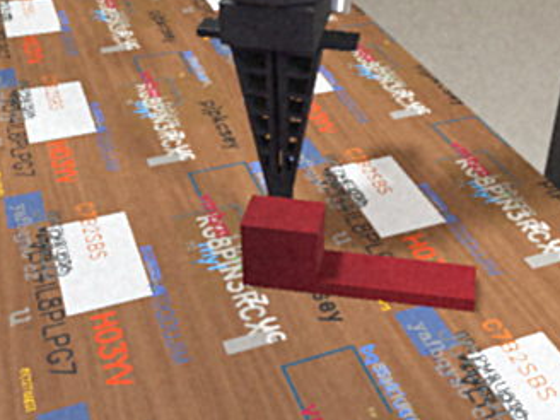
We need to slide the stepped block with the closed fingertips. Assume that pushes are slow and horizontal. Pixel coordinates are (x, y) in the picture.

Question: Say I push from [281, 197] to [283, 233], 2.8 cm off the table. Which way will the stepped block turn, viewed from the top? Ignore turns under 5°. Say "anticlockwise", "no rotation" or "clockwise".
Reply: anticlockwise

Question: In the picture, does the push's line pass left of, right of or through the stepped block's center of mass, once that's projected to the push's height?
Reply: Left of it
